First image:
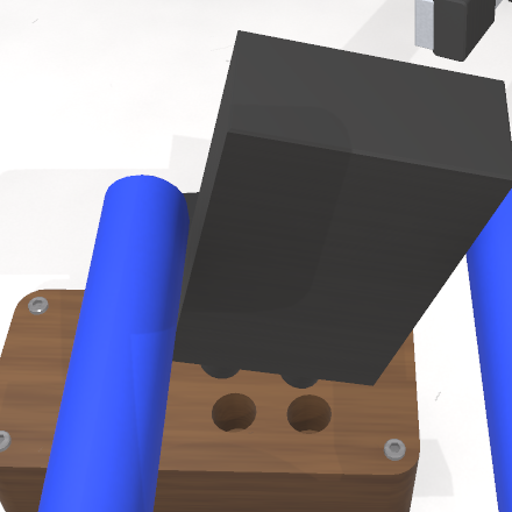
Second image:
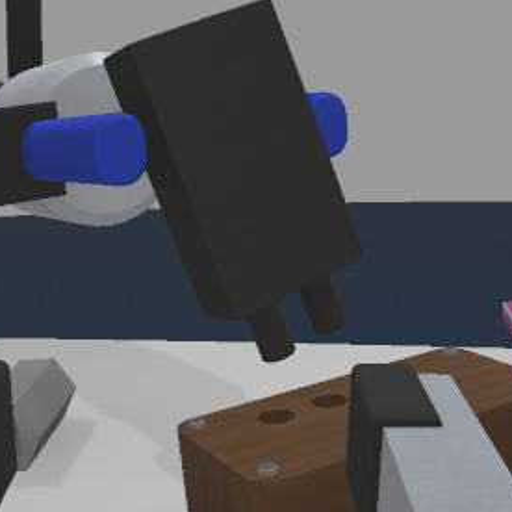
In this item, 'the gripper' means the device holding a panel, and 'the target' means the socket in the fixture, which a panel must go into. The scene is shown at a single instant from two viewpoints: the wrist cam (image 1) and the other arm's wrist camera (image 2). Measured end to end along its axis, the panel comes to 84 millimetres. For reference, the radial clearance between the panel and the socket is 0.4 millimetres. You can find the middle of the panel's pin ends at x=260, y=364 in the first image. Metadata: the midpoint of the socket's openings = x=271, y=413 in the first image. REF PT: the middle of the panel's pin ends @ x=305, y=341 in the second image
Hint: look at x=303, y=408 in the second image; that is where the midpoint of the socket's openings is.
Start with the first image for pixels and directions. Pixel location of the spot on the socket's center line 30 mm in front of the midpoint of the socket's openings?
x=267, y=331
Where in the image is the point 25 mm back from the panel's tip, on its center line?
x=285, y=307
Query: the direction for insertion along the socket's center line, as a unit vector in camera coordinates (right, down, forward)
[-0.01, 0.69, 0.72]
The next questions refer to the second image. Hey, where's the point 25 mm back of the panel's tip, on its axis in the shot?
x=271, y=250
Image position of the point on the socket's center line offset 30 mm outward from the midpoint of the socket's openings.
x=294, y=296
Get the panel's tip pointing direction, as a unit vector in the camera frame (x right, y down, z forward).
[0.35, 0.89, 0.30]
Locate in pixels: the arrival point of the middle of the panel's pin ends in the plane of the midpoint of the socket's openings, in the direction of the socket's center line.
x=310, y=407
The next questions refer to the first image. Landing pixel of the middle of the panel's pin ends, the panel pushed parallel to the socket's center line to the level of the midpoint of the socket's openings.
x=263, y=410
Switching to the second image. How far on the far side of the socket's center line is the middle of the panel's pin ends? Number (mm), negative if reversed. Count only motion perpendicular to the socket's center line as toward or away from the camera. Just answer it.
0.5
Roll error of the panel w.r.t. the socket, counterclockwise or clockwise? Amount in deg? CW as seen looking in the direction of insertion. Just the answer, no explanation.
1° counterclockwise
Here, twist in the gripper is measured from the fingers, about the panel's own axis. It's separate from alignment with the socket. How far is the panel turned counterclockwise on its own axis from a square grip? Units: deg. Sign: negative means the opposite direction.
-1
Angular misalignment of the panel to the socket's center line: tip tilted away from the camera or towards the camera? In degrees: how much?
0°
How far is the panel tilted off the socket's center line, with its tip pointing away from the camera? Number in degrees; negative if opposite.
0
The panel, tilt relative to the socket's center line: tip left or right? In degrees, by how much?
16° right
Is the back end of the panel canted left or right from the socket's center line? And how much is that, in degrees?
16° left
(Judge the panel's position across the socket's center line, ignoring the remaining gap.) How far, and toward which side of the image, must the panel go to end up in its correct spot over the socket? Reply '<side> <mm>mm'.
left 1.9mm
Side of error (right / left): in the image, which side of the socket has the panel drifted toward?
Right
